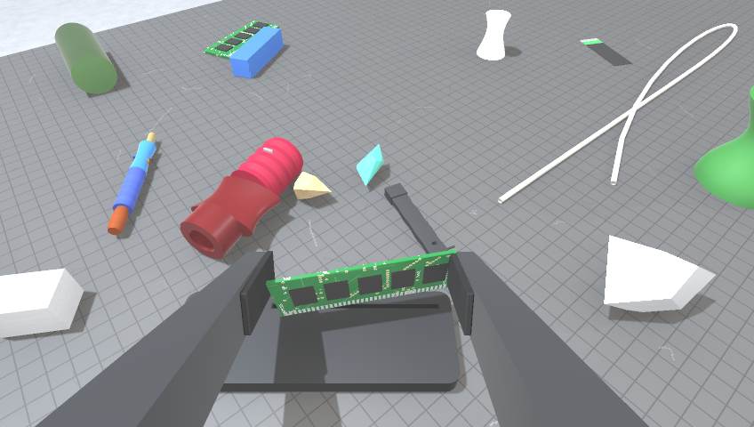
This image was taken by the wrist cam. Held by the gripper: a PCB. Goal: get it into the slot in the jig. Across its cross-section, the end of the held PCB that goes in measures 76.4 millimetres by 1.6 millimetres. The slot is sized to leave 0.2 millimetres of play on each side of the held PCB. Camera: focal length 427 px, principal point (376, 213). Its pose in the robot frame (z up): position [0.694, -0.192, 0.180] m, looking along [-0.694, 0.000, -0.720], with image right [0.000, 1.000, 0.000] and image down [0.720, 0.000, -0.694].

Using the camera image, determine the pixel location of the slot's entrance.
(355, 305)

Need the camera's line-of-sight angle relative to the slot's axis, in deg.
32 degrees

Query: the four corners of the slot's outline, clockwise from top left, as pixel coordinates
(275, 303), (435, 303), (436, 307), (274, 307)

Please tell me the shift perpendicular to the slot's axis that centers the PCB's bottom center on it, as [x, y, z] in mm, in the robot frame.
[-0.4, -5.1, 0.0]

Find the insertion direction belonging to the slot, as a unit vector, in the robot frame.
[0.00, 0.00, -1.00]

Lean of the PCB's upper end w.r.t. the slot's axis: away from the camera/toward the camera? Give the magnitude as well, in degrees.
toward, 7 degrees

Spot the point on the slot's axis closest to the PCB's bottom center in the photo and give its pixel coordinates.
(354, 299)

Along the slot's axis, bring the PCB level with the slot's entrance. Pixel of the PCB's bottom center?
(366, 306)

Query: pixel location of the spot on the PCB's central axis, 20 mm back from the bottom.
(364, 279)

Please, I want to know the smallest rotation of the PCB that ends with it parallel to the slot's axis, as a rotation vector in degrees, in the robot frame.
[-1, -7, 0]

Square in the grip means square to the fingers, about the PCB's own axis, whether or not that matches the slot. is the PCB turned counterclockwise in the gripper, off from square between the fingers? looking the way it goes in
yes

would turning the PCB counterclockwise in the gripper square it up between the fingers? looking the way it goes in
no

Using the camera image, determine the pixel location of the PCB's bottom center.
(366, 300)

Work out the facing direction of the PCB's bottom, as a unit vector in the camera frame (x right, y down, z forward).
[0.02, 0.59, 0.80]

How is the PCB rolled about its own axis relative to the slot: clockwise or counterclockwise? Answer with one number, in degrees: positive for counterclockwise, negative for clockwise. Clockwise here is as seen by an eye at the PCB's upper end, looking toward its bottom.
10
